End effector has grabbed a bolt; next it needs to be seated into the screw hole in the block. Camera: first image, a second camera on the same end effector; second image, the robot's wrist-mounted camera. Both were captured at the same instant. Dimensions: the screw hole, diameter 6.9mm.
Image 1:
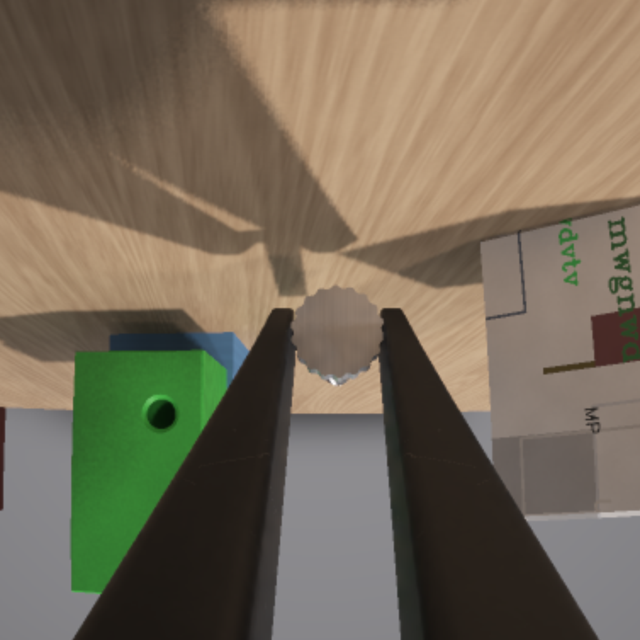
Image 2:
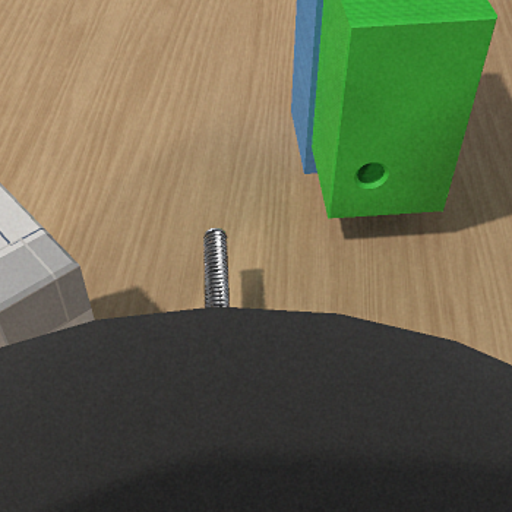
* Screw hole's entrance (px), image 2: (371, 175)
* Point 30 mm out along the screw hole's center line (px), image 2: (398, 263)
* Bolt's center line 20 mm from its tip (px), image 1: (337, 356)
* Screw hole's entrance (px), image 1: (160, 413)
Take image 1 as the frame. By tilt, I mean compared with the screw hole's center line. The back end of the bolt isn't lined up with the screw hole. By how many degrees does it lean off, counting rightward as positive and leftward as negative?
+2°
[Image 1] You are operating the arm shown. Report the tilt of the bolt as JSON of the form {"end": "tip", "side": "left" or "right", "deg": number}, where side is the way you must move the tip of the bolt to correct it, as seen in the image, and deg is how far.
{"end": "tip", "side": "right", "deg": 2}
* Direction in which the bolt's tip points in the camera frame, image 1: [0.02, 0.27, 0.96]
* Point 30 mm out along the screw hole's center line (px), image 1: (120, 398)
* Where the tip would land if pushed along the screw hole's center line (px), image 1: (339, 378)
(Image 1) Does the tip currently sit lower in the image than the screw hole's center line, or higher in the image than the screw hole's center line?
Higher
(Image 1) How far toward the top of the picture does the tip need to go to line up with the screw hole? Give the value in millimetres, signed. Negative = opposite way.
-8
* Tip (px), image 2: (215, 235)
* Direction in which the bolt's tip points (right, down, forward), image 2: [-0.02, -0.75, 0.66]
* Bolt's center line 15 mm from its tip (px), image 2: (216, 280)
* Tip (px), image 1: (337, 371)
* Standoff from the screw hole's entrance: 10 mm
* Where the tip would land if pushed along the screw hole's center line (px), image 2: (213, 207)
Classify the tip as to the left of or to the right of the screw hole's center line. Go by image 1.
Right
